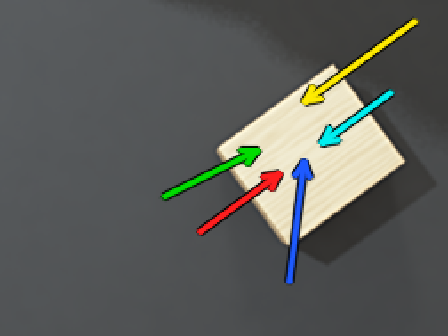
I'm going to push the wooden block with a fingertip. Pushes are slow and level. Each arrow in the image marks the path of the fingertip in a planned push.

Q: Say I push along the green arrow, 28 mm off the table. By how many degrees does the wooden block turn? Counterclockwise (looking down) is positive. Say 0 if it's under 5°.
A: -14
